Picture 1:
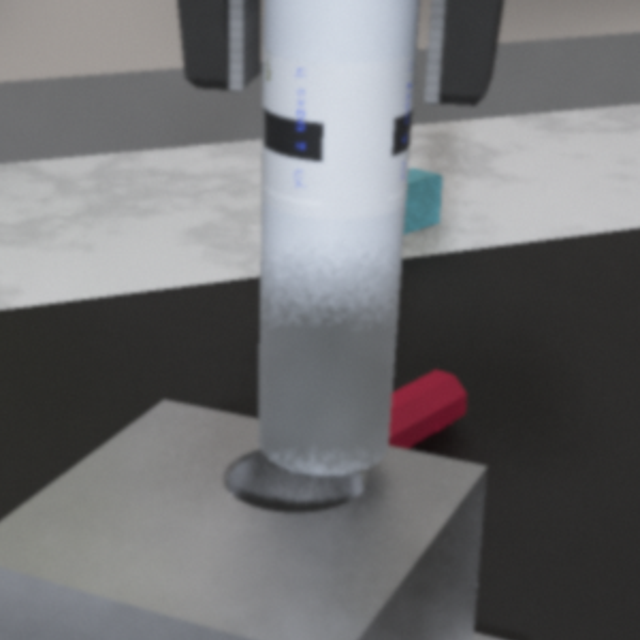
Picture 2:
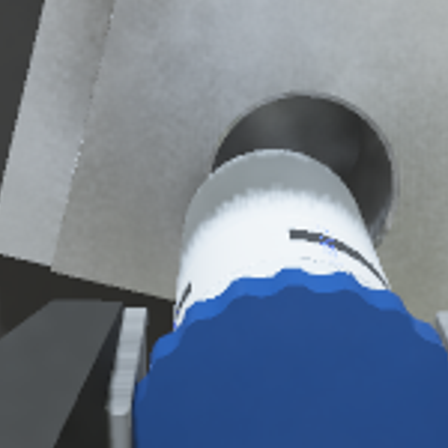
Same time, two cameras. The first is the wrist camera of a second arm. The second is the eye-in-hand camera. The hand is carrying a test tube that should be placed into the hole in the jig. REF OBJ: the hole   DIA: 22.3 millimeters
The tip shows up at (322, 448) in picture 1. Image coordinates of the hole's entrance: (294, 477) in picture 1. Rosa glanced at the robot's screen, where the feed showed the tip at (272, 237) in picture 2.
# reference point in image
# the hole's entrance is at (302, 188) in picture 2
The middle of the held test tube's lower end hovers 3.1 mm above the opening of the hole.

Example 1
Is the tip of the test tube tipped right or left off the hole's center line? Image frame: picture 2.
right
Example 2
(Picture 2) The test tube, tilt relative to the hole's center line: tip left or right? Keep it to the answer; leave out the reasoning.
right
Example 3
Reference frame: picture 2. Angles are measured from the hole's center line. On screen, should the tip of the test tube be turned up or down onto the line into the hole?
up
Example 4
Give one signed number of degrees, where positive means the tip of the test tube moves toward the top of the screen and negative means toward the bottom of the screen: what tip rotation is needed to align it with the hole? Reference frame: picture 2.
2
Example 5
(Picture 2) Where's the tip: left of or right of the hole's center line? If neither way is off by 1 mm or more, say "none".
left
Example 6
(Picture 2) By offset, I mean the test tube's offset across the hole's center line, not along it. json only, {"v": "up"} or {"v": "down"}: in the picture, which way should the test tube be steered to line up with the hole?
{"v": "up"}
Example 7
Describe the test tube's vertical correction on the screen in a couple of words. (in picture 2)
Move it up
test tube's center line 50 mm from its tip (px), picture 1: (335, 149)
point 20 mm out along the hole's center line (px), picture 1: (295, 365)
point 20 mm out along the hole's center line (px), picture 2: (314, 223)
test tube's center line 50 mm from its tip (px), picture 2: (286, 338)
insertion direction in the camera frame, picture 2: [-0.02, -0.22, 0.97]
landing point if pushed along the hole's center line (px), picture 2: (271, 231)
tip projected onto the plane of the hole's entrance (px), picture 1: (322, 464)
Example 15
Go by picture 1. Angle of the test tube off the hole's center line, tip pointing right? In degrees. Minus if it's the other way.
-1
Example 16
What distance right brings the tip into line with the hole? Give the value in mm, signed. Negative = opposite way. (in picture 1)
-4.6
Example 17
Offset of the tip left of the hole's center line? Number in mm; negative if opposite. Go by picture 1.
-4.6
